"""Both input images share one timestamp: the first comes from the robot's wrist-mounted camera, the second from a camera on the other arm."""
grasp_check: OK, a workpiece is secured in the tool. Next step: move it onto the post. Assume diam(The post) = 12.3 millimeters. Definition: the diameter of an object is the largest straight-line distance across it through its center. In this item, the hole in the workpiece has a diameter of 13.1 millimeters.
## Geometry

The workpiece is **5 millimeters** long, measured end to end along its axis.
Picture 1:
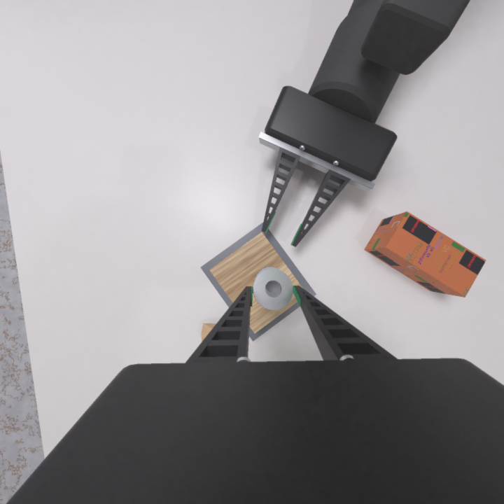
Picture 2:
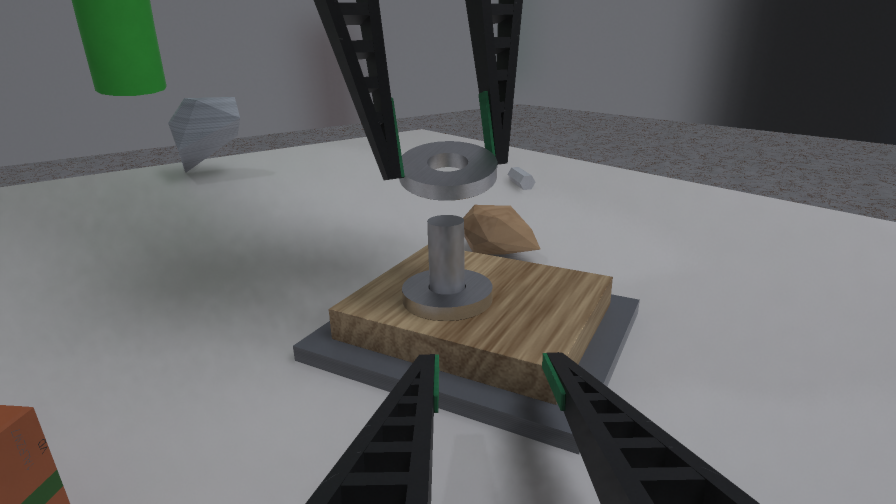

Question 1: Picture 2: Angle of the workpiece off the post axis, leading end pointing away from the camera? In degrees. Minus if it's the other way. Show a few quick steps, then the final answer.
If it were straight, the workpiece would be seen about 76° from end-on
It's seen about 62° from end-on
Its rear end leans 76 - 62 = 14° closer to the camera, so its leading end points farther from the camera
=> +14
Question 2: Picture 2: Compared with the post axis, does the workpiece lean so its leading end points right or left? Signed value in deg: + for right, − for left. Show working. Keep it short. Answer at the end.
Leading end at (447, 176)
10 mm back along its center line: (447, 147)
If it were straight, that would be at (447, 145)
The difference has a component of 0.1 px right
At about 3.18 px/mm, that's 0.1 / 3.18 = 0.0 mm
Its rear end leans asin(0.0 / 10) = 0° that way
=> 0
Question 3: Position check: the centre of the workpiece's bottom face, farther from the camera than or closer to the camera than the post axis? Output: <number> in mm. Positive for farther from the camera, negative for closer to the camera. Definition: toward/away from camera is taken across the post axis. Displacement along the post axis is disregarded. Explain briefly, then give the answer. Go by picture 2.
Leading end at (447, 176), post at (445, 220)
Gap along the axis ≈ 14.6 mm
Pushed straight on, it lands at (448, 219)
Its miss has a component of 1.1 px farther from the camera
Scale that way ≈ 0.95 px/mm
Offset = 1.1 / 0.95 = 1.2 mm
=> +1.2
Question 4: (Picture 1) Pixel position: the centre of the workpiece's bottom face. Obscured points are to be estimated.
(272, 289)
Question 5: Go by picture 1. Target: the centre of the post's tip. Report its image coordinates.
(272, 285)
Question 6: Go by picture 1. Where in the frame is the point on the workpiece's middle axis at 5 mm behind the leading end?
(273, 288)
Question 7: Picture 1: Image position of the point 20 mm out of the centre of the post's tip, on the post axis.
(274, 289)
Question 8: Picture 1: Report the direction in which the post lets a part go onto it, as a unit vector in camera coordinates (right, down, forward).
[-0.01, 0.05, 1.00]
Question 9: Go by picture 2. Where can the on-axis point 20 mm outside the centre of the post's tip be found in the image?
(444, 160)
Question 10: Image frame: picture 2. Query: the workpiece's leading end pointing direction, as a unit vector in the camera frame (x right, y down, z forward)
[0.01, 0.81, 0.59]
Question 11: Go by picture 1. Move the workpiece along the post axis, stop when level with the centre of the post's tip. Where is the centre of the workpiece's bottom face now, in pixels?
(270, 286)
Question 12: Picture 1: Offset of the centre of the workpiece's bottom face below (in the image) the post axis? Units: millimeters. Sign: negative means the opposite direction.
+0.6
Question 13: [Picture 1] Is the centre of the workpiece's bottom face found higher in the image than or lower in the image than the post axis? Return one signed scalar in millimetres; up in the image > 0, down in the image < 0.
-0.6
